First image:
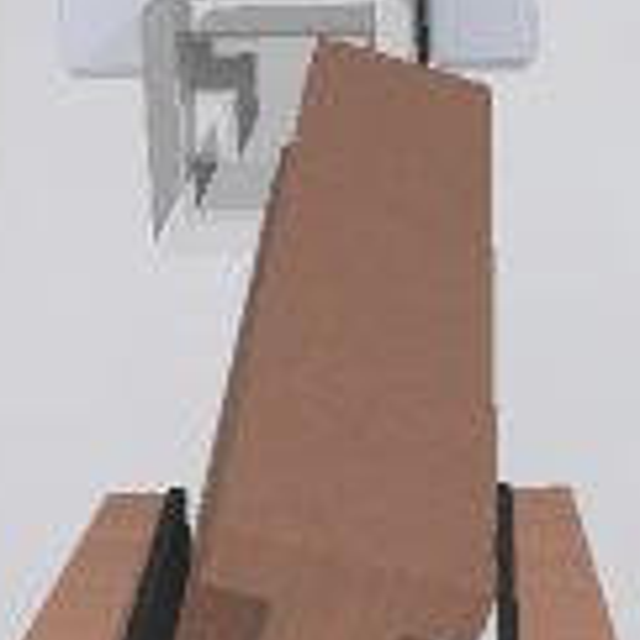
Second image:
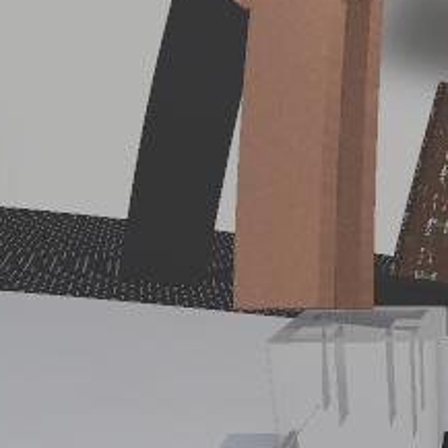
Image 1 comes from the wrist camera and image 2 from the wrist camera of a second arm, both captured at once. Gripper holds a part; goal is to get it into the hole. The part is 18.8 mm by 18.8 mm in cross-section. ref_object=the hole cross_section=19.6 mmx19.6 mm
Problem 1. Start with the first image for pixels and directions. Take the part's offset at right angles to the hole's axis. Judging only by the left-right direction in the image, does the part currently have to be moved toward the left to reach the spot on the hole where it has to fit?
Yes
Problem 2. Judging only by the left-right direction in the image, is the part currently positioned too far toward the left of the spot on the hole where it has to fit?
No
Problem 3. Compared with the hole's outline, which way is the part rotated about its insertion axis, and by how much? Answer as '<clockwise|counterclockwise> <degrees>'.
clockwise 19
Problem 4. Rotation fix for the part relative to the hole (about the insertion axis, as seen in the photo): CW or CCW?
CCW
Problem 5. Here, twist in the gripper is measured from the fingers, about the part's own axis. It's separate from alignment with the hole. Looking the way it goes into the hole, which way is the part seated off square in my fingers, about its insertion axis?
Clockwise
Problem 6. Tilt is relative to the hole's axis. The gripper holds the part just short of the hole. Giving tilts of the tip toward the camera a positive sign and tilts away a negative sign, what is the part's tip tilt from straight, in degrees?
+13°
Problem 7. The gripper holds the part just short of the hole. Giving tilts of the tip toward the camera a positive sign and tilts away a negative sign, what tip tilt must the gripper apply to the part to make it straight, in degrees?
-13°
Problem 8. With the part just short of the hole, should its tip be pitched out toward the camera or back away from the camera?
Back away from the camera
